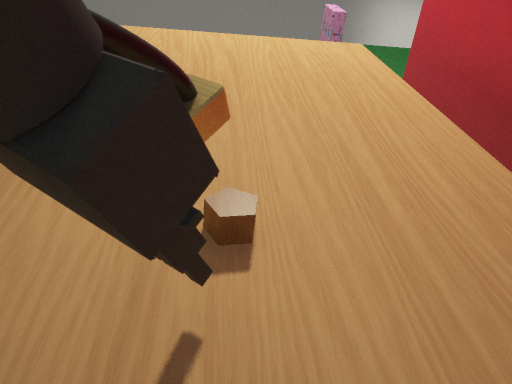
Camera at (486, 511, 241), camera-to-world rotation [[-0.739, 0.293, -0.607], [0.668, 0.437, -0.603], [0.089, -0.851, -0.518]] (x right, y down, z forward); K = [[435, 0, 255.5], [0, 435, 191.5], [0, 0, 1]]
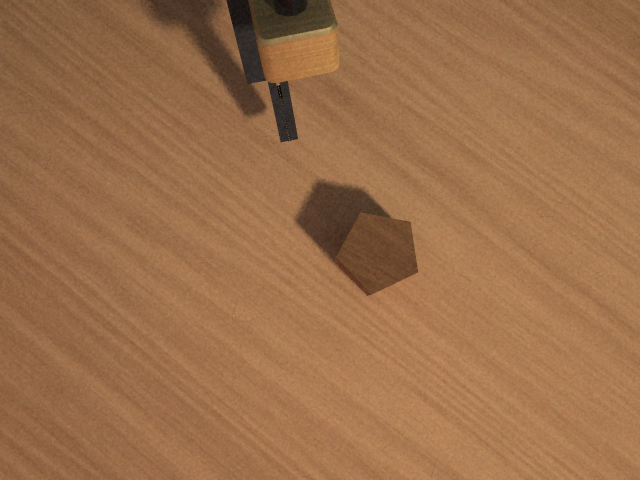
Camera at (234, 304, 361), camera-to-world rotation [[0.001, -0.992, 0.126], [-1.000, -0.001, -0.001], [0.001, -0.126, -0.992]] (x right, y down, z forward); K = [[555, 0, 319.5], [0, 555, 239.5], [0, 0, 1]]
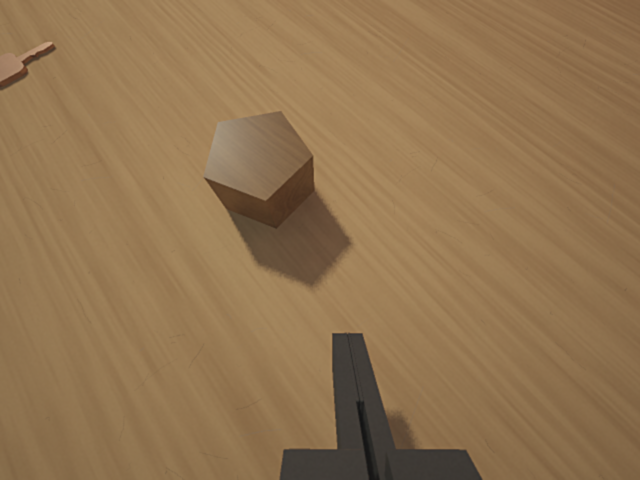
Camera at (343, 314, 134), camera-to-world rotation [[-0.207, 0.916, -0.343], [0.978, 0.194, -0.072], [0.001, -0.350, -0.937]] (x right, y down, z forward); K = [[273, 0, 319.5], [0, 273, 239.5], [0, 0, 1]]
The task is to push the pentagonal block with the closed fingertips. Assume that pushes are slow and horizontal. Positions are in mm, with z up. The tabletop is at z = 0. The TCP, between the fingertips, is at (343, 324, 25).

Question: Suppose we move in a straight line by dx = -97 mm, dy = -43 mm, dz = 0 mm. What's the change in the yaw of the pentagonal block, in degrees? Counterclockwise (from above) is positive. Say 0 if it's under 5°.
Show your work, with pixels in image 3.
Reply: The push goes from (346, 348) to (296, 126).
In image 3, it goes mostly up.
The center of mass is at (262, 171). Projected to the push's height, it's at (259, 159).
The push's line passes right of the center of mass.
Pushing up, right of the center of mass, turns it counterclockwise.
Answer: 42

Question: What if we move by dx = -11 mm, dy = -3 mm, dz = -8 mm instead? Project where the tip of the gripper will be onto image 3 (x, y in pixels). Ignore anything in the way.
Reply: (341, 318)

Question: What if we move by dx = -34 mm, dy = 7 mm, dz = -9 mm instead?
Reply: (374, 270)

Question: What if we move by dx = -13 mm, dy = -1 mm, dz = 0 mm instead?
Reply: (349, 313)
